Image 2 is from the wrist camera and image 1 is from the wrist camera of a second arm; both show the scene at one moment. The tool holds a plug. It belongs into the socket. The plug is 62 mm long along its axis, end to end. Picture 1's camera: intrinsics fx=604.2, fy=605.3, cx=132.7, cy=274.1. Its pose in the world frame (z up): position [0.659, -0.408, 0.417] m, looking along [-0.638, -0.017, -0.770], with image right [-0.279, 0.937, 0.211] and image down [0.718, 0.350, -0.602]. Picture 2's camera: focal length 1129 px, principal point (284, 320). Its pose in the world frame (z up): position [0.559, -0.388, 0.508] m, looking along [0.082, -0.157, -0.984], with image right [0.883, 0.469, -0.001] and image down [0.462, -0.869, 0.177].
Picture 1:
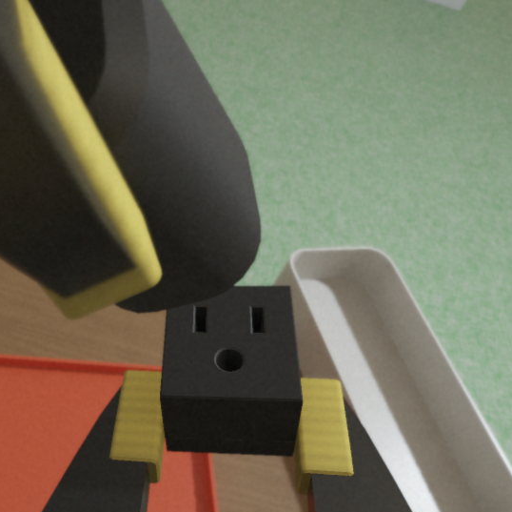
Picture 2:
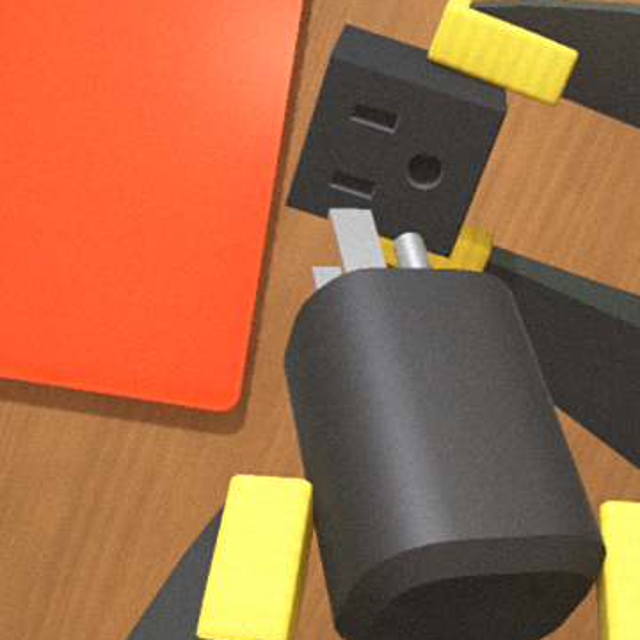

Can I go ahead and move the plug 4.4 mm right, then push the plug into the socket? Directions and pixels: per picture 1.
Not yet. Tilt the plug's tail end 18° right and 24° away from the camera, pivoting on its leading end. Turn it 5° clockwise, as seen from its tail end. Then make that move, and push it straight in.

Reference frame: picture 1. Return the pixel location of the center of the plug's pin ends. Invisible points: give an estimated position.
(207, 252)

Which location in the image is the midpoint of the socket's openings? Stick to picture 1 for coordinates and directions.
(229, 337)

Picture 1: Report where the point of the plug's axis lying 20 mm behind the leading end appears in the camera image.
(166, 210)

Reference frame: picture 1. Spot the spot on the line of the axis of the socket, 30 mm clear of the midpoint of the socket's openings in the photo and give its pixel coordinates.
(231, 236)

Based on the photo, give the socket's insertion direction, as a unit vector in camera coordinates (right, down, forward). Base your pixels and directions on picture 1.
[0.10, 0.68, 0.72]

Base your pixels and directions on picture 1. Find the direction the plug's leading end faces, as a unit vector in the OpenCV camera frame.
[0.44, 0.30, 0.85]

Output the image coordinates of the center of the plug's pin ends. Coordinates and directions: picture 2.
(370, 240)

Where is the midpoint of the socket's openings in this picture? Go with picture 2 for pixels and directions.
(392, 160)

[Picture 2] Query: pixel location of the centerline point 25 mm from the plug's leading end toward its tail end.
(407, 370)

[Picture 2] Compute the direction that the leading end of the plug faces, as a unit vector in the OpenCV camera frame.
[-0.16, -0.77, 0.62]

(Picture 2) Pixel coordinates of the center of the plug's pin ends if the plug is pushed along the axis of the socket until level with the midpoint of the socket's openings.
(383, 183)

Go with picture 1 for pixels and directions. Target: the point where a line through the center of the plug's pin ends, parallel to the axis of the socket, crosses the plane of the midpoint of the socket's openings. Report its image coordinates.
(208, 336)
